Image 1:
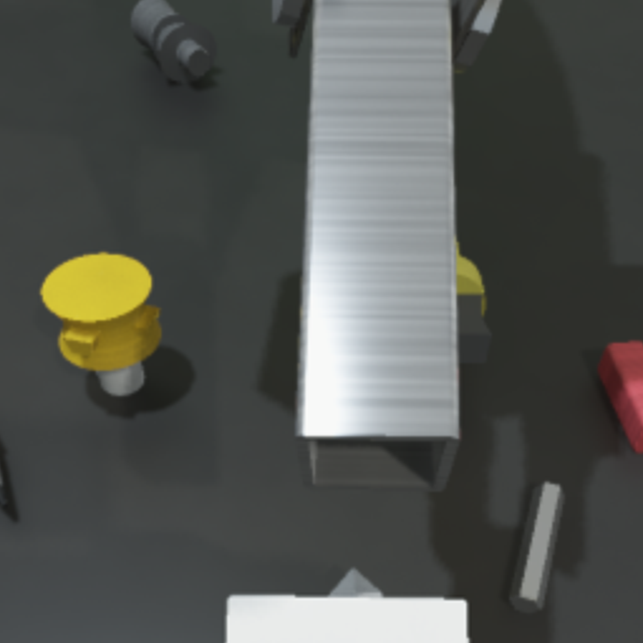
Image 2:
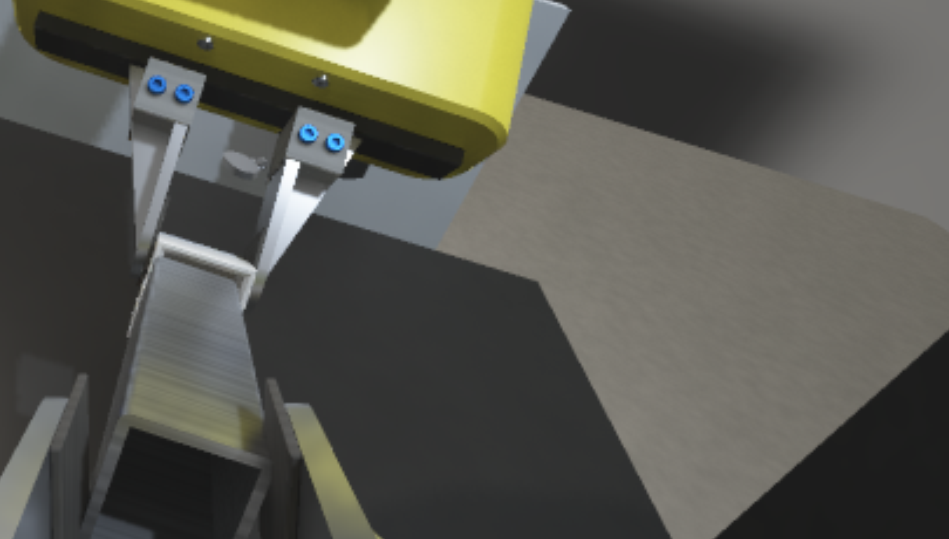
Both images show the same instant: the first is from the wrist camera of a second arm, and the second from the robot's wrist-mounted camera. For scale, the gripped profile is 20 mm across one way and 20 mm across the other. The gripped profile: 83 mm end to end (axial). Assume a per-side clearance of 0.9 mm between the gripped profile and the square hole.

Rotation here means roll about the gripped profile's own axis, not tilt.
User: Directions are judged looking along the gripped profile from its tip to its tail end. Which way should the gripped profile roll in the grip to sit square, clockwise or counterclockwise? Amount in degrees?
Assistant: 18° clockwise

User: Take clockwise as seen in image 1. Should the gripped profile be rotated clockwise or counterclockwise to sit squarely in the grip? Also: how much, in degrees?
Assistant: 18° clockwise

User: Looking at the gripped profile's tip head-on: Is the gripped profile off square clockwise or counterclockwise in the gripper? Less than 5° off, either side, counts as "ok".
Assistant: Counterclockwise
